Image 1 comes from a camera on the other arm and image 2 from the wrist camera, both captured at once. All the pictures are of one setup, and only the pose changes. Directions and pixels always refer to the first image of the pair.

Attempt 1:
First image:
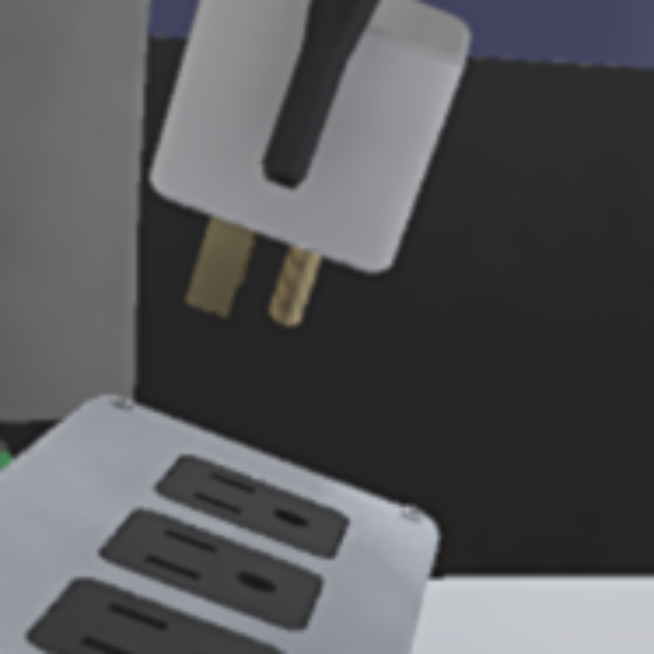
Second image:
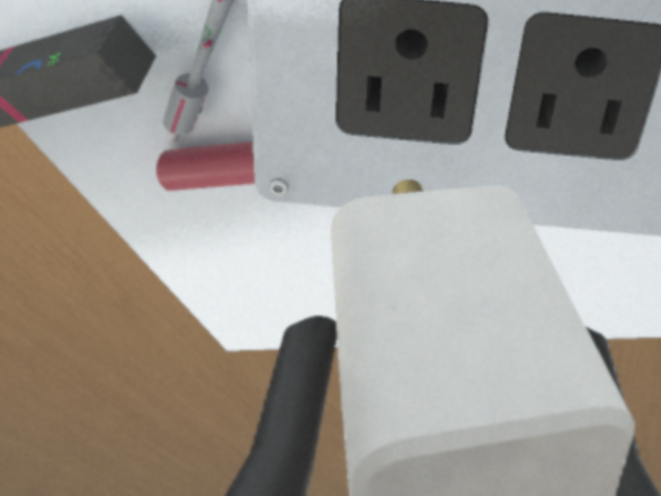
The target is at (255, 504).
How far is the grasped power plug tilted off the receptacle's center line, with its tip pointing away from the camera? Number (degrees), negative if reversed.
12

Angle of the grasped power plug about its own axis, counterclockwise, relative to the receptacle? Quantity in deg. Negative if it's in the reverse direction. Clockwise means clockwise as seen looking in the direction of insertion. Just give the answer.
4

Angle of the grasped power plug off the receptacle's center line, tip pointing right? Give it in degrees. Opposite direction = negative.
1

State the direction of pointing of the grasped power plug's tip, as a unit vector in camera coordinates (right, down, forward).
[-0.35, 0.81, 0.47]

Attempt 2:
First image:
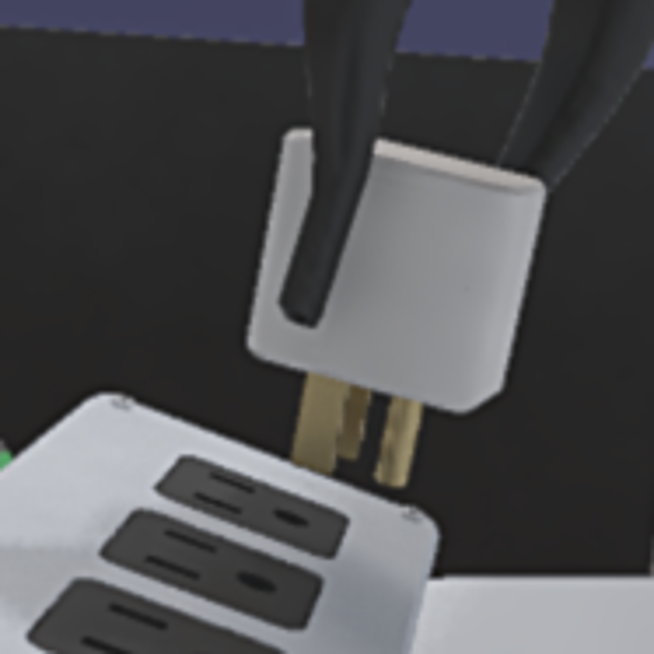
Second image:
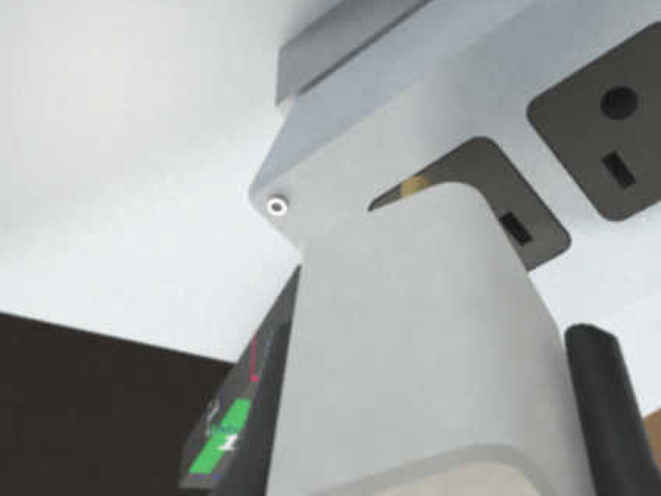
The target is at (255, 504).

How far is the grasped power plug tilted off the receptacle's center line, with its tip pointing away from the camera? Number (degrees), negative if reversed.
0

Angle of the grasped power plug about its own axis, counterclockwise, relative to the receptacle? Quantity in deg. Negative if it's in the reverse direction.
-12

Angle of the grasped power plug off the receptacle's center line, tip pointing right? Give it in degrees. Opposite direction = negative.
9

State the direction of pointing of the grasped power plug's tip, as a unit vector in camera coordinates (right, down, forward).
[-0.22, 0.93, 0.29]

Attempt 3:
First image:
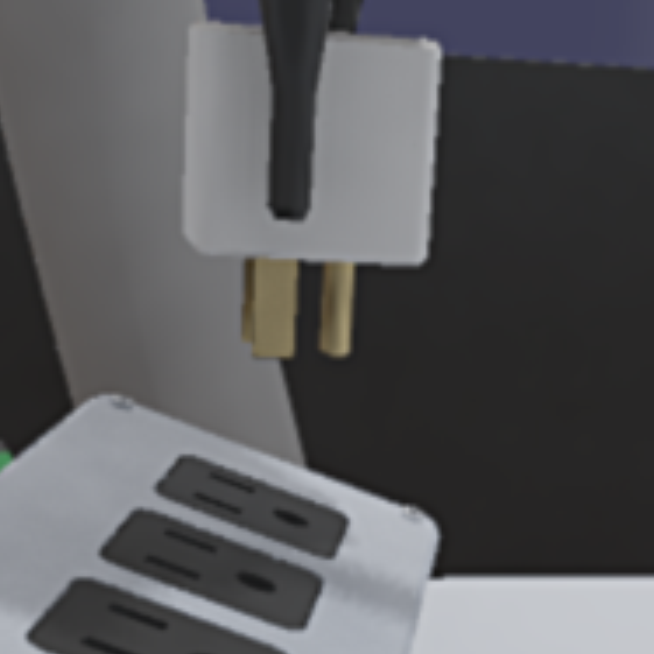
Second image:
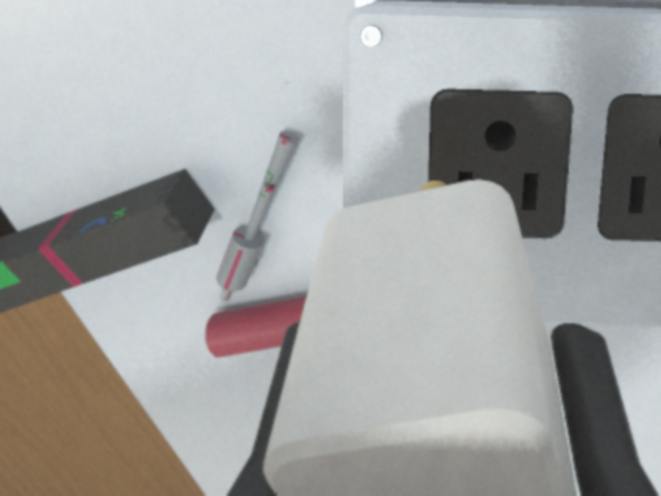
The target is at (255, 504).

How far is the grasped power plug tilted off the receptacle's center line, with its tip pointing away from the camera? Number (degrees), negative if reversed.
-2

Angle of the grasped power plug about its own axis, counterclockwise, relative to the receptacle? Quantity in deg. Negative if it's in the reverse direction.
17

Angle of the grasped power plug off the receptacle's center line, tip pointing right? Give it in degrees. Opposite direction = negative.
17

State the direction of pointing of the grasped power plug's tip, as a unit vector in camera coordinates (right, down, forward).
[-0.08, 0.96, 0.28]

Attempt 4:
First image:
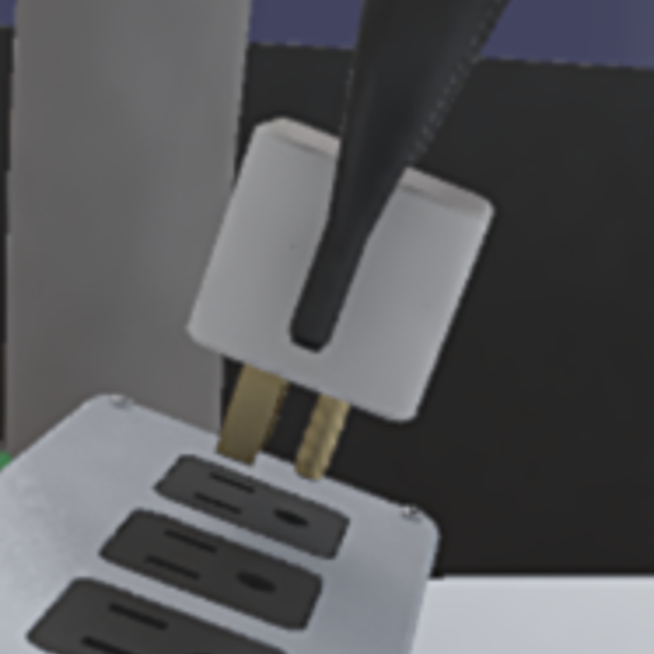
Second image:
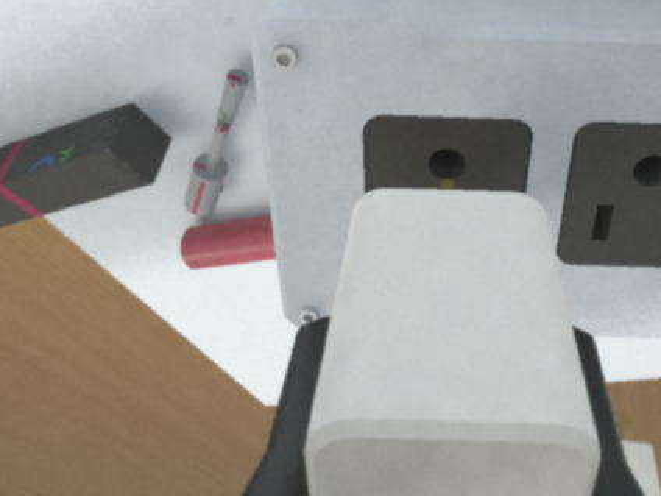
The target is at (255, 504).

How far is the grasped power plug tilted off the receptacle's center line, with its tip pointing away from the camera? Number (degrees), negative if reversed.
0

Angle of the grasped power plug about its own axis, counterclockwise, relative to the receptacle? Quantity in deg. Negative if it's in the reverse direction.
0

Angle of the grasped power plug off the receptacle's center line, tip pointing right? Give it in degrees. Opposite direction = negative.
0

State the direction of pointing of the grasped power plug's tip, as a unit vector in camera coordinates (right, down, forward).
[-0.37, 0.89, 0.28]

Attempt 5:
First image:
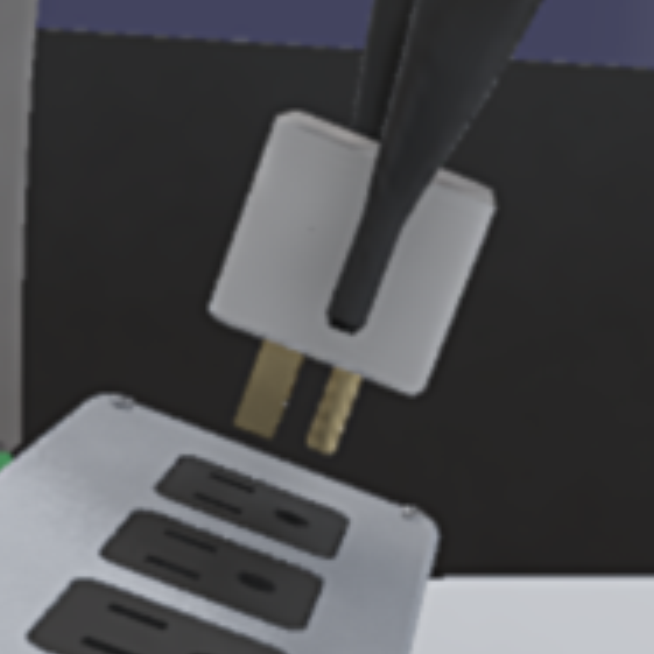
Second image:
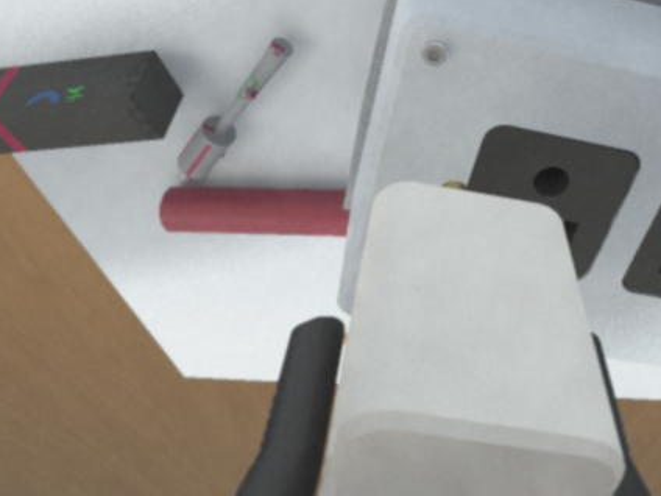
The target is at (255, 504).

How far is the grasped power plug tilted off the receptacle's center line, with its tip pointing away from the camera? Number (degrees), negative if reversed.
-2

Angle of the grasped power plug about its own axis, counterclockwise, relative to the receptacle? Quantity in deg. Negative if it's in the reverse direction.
2

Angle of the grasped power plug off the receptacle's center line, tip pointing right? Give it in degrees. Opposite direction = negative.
0

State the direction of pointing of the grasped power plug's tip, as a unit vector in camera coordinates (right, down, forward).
[-0.37, 0.90, 0.25]
